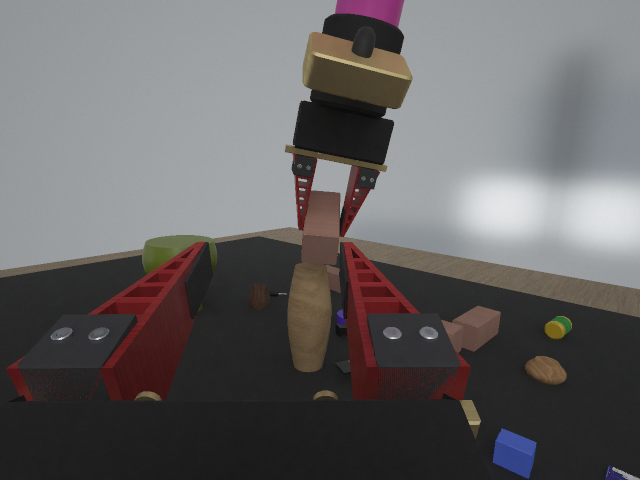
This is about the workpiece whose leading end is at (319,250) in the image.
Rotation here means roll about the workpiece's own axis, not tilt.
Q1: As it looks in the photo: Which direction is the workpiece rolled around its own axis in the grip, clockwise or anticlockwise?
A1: anticlockwise
